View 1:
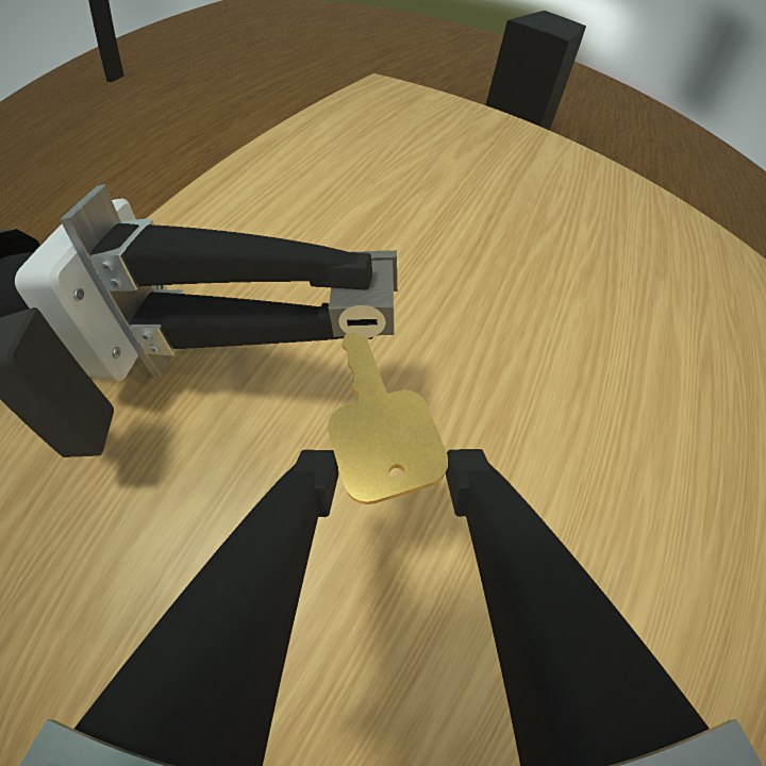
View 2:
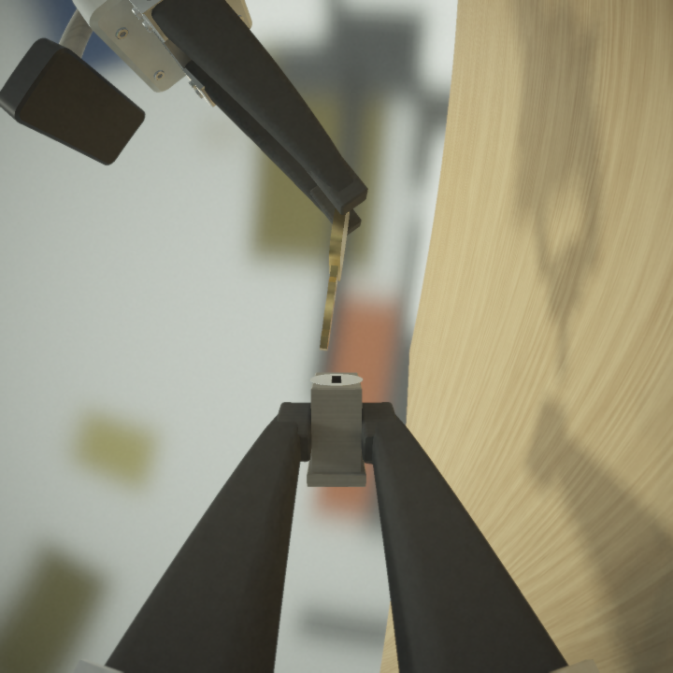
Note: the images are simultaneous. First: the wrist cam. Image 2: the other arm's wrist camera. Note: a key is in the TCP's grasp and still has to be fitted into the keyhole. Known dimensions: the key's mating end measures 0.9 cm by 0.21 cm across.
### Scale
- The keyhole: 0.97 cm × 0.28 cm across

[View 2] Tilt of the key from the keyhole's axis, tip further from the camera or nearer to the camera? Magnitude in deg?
Nearer, 18°
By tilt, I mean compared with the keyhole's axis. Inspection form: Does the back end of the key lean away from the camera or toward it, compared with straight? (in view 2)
The back end leans 18° away from the camera.
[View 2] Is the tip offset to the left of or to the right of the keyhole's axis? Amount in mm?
Left, 4 mm
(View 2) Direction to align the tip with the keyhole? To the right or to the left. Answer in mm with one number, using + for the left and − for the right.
-4
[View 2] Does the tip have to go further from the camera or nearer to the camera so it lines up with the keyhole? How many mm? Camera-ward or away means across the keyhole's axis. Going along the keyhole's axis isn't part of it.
Further, 3 mm
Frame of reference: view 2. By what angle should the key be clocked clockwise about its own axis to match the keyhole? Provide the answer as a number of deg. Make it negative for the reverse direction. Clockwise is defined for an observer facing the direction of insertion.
-1
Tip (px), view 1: (349, 335)
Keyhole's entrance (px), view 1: (362, 322)
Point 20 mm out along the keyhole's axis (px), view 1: (359, 370)
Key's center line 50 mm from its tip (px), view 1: (403, 491)
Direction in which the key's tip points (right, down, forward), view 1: [-0.30, -0.82, 0.48]
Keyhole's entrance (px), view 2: (336, 379)
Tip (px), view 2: (323, 349)
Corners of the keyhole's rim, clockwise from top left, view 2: (331, 375), (341, 375), (341, 383), (331, 383)
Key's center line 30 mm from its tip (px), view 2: (337, 249)
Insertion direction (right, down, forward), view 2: [0.00, 0.99, 0.11]
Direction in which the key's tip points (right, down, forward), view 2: [-0.13, 0.97, -0.20]
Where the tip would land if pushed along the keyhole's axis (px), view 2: (323, 381)
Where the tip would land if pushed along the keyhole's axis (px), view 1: (351, 314)
